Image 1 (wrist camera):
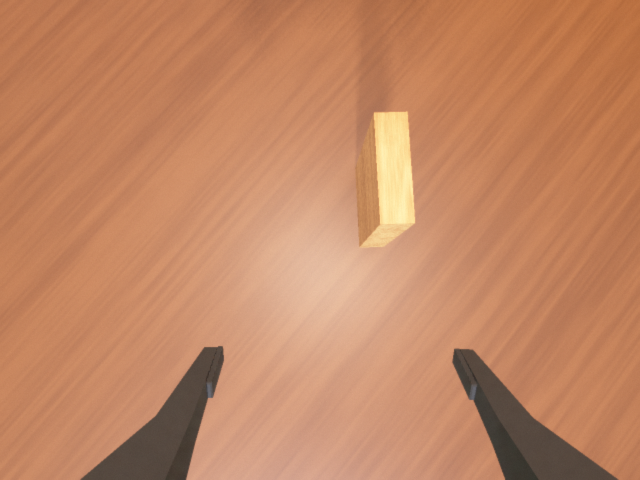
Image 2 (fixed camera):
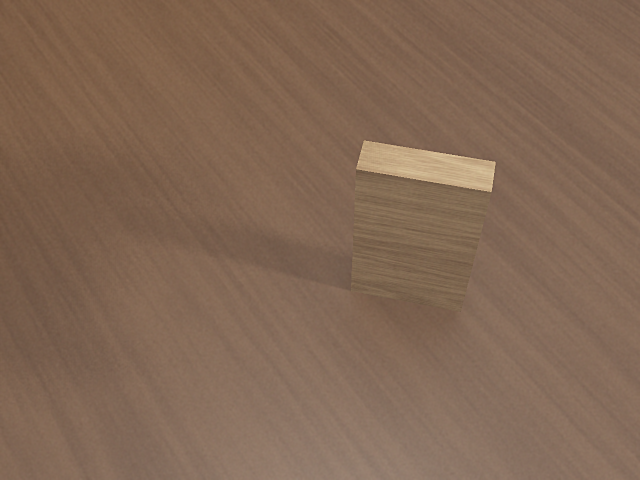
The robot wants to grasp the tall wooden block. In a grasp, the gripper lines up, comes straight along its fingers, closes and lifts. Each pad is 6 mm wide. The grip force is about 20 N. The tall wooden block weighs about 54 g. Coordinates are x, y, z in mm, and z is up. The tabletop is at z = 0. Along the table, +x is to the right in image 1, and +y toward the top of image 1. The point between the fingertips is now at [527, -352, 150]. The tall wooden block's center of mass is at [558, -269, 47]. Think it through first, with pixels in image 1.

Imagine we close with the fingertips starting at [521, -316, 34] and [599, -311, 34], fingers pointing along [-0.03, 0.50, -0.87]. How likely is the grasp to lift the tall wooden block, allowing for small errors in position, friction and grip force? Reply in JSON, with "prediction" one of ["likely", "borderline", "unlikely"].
Open fingertips: [317, 270] and [444, 263]
Their height above the table: 34 mm
Way in: clear.
Between the pads: nothing. They close 16 mm to the side of it.
Answer: {"prediction": "unlikely"}
